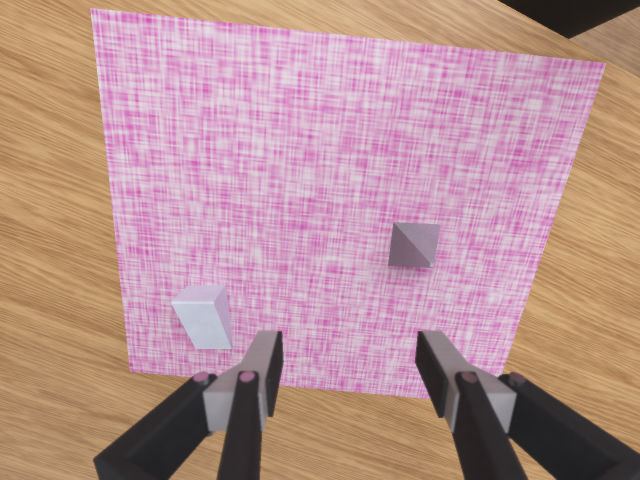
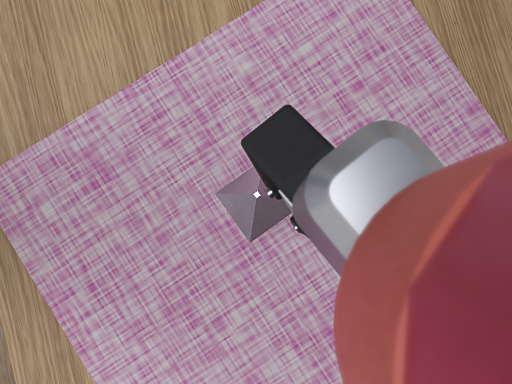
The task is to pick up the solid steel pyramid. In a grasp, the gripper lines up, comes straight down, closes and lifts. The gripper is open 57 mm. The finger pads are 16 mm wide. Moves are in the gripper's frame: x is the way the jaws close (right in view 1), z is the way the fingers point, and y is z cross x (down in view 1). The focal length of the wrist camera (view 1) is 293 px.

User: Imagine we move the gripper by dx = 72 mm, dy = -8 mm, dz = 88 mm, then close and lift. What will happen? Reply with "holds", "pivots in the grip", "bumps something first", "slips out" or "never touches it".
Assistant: holds

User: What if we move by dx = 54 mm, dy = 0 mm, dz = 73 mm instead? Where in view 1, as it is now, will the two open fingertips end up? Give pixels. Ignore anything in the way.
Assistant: (378, 276) and (464, 276)

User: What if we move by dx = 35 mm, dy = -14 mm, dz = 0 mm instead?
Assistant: (365, 317) and (504, 317)

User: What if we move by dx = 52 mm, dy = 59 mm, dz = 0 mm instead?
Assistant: (396, 450) and (514, 451)

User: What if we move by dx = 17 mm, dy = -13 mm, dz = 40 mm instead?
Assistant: (323, 279) and (427, 279)

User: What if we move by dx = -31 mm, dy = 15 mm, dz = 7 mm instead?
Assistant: (221, 362) and (342, 363)

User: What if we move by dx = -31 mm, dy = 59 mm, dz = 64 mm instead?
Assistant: (255, 360) and (336, 360)

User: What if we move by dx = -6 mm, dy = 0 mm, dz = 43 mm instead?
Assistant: (283, 298) and (383, 298)

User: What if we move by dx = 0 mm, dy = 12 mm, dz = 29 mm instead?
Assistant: (292, 331) and (398, 331)
